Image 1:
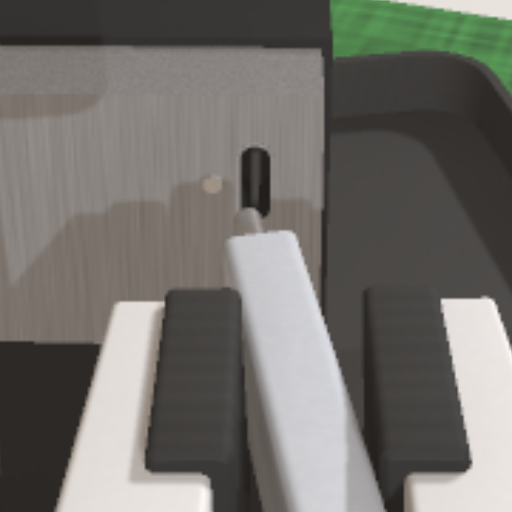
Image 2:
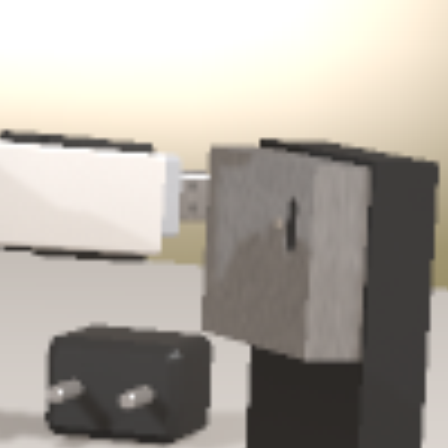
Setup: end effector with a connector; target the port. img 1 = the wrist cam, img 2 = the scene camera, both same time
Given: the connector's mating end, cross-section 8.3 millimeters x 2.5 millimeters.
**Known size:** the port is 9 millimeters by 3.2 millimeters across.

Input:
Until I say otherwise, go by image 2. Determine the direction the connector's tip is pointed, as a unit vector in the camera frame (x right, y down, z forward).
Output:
[0.75, -0.11, 0.65]

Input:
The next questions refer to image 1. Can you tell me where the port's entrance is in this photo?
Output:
(255, 183)

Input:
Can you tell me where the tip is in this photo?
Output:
(247, 245)

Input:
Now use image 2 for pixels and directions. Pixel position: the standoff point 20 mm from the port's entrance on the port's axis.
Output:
(183, 223)

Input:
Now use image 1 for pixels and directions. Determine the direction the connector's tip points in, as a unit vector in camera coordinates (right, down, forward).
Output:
[-0.13, -0.38, 0.92]

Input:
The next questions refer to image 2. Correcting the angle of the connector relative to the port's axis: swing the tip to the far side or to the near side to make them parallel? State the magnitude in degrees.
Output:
10° to the near side

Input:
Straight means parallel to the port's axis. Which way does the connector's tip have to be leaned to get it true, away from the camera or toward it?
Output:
Toward

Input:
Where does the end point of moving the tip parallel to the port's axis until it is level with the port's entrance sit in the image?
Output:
(292, 198)

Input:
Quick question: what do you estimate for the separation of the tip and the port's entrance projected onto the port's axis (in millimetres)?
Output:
16.2

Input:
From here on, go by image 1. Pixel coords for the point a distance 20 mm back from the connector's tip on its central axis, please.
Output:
(290, 403)

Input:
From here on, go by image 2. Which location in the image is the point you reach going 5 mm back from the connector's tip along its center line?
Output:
(179, 196)

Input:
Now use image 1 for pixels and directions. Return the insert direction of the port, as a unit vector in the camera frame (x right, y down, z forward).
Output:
[0.06, -0.40, 0.92]

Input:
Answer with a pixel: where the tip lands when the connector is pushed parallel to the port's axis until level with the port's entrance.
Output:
(251, 147)

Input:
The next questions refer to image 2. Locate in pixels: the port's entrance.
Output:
(292, 225)

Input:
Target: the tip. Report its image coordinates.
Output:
(204, 196)

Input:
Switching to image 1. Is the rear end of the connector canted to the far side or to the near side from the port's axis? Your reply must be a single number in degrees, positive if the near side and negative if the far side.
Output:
1
